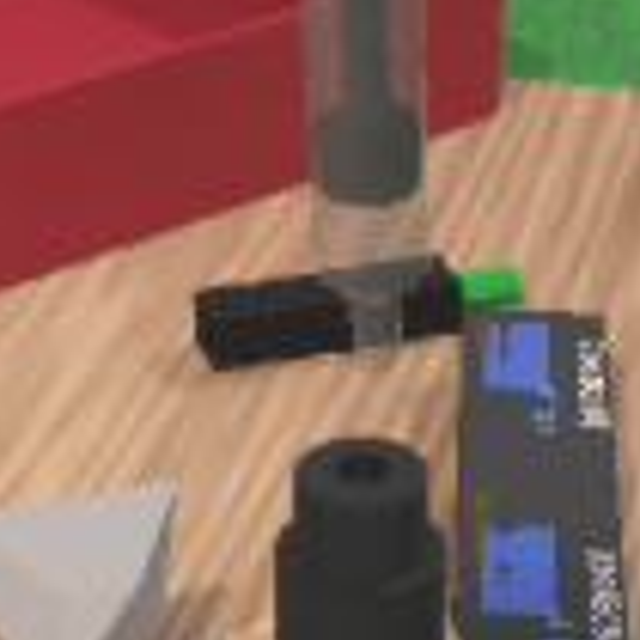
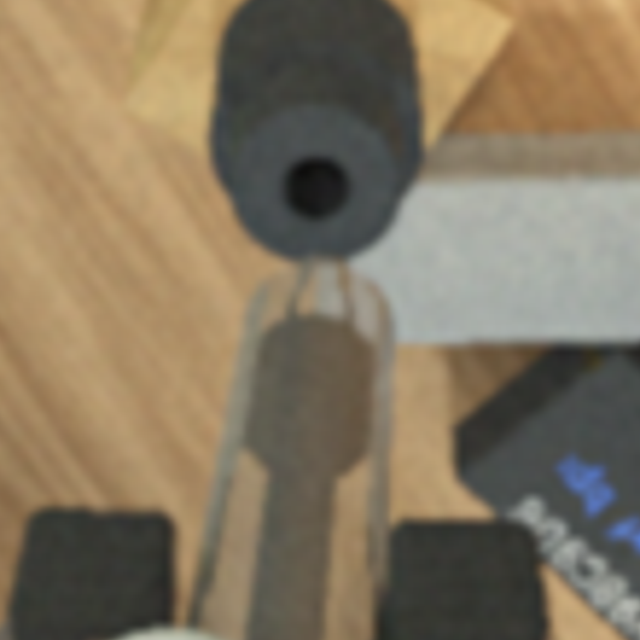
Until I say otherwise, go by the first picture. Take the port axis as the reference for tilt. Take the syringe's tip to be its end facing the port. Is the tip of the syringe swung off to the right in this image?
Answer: Yes.
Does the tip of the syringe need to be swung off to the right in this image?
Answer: No.
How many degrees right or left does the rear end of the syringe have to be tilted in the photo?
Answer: 2.7° right.
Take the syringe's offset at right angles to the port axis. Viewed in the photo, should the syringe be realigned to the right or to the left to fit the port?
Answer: Left
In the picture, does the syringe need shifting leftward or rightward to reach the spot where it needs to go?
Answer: It needs shifting leftward.
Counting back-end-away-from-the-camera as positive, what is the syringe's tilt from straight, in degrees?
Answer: -5.5 degrees
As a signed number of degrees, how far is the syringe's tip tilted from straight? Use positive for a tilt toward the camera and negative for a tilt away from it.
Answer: -5.5°
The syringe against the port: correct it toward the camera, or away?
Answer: toward the camera
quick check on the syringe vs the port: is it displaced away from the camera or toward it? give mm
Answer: away from the camera, 2.3 mm
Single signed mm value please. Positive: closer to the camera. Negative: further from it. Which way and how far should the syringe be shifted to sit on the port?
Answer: 2.3
